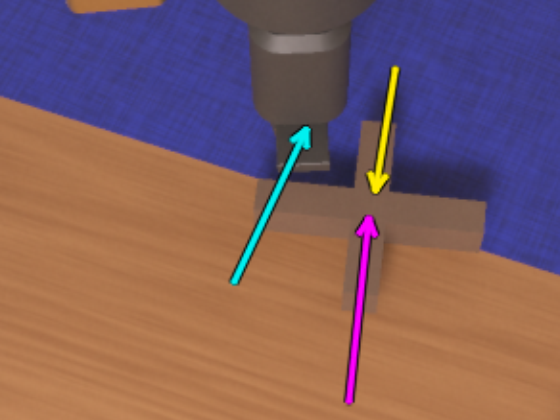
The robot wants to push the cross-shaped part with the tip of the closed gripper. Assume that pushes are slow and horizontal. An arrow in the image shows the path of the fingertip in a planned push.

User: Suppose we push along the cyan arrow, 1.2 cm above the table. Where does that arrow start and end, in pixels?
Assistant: From (234, 281) to (306, 129)

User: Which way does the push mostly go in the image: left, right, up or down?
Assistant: up

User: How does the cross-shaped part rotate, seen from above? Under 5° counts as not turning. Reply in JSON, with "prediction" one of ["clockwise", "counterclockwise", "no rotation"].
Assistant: {"prediction": "clockwise"}
